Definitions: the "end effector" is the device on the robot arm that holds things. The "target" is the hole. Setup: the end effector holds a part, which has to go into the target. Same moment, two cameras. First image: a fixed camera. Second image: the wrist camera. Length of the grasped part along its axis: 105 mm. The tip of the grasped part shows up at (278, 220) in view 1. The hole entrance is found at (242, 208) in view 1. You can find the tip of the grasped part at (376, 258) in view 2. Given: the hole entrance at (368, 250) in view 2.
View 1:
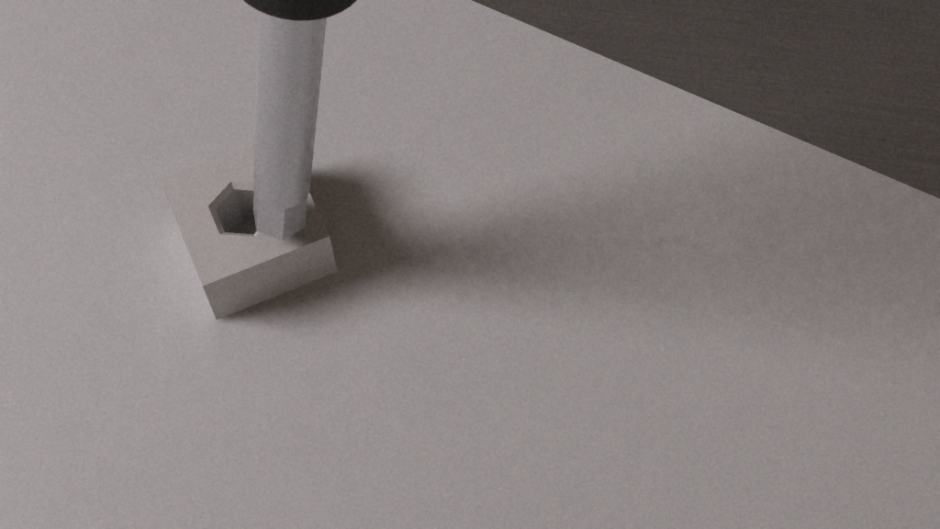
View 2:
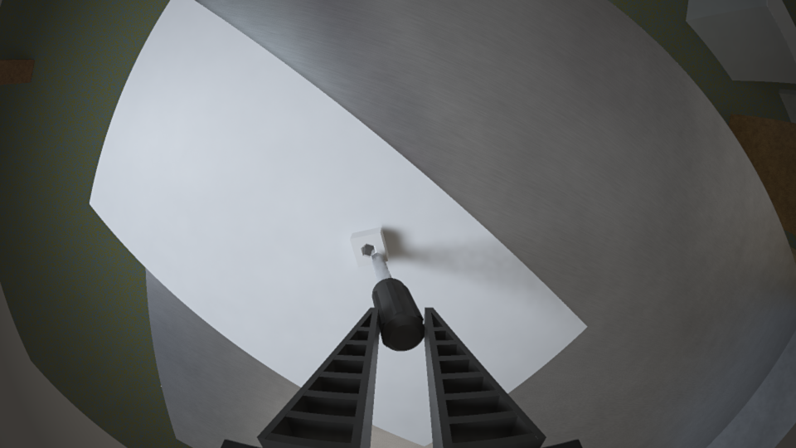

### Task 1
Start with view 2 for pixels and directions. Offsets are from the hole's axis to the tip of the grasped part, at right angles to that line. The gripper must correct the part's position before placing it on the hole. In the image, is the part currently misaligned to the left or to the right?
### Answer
To the right
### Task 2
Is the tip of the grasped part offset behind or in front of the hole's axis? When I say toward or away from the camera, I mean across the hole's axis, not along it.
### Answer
behind
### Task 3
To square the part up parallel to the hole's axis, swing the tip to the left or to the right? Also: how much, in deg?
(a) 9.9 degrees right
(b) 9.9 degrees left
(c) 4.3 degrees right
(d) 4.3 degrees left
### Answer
a
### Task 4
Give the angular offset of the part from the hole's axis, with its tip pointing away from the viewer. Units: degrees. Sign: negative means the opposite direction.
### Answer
6.7
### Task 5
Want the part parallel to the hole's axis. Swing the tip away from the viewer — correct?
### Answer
no
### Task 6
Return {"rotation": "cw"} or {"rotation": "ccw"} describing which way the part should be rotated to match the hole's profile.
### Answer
{"rotation": "ccw"}
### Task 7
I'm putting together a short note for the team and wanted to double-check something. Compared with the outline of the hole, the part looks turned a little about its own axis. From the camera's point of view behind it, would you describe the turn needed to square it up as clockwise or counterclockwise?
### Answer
Counterclockwise
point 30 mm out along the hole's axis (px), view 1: (212, 113)
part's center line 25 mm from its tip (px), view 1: (285, 129)
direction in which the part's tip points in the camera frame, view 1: [-0.15, 0.56, 0.81]
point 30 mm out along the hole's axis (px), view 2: (364, 268)
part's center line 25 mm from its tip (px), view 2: (381, 270)
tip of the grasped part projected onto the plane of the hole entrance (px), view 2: (377, 256)
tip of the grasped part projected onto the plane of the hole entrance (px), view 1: (280, 226)
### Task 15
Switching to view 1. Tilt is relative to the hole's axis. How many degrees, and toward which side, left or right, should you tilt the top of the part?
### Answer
11.6 degrees, left
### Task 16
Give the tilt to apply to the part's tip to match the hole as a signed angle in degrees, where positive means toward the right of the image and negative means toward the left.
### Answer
+11.6°
